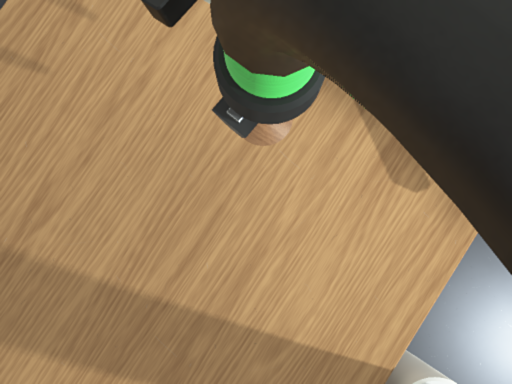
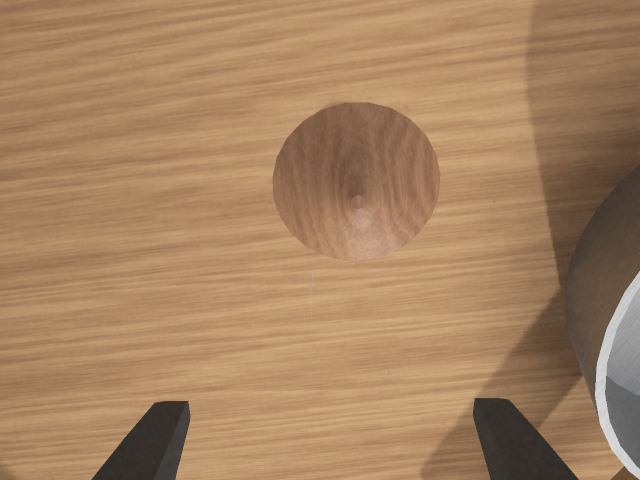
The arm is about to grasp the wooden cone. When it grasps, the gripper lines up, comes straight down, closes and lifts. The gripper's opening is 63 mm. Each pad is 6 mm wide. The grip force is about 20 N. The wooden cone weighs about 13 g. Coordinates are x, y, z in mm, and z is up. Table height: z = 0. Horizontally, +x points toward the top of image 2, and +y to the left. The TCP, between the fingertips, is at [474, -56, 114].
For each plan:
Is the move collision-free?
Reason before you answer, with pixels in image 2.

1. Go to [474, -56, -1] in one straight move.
Path of the gripper's tip: [330, 407] to [328, 211]
Height above the table: 114 mm to -1 mm
After 107 mm, a finger hits the wooden cone at [407, 212].
Answer: No.
